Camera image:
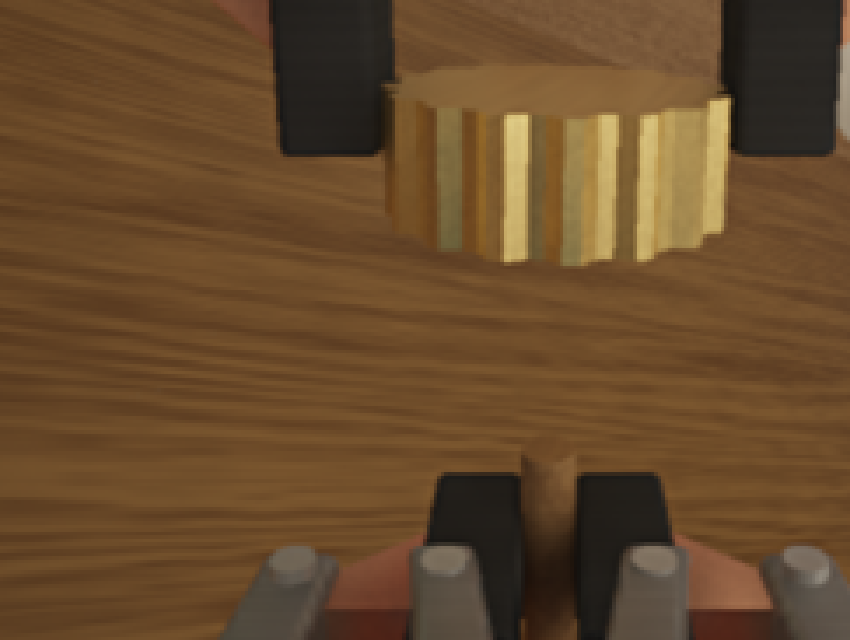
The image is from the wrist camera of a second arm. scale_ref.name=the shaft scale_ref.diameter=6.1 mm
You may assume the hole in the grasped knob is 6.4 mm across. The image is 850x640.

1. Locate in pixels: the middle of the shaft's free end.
[548, 448]

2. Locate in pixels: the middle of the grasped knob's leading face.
[554, 211]

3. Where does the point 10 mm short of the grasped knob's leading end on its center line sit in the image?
[556, 118]

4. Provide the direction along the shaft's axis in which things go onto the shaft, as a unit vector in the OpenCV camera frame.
[0.01, 0.97, 0.24]

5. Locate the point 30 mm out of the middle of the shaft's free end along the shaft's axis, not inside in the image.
[546, 187]

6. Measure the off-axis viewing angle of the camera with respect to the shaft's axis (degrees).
61

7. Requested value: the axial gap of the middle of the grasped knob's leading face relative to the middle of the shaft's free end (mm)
27.0

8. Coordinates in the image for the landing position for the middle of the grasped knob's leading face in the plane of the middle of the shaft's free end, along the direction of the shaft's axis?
[555, 442]

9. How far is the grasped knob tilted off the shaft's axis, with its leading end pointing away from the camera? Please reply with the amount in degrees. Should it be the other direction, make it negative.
0

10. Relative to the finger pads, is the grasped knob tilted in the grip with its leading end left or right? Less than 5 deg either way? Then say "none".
none

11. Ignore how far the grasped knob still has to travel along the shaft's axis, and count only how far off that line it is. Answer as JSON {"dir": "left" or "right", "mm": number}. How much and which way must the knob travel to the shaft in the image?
{"dir": "left", "mm": 0.8}

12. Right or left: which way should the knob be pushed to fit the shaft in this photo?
It should be pushed to the left.

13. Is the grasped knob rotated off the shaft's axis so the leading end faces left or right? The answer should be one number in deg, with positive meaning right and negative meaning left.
-1

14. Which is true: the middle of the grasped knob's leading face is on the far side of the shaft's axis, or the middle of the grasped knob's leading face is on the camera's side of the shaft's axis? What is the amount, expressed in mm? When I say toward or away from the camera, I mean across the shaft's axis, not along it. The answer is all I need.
1.3 mm to the far side

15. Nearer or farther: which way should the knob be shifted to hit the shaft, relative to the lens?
Nearer
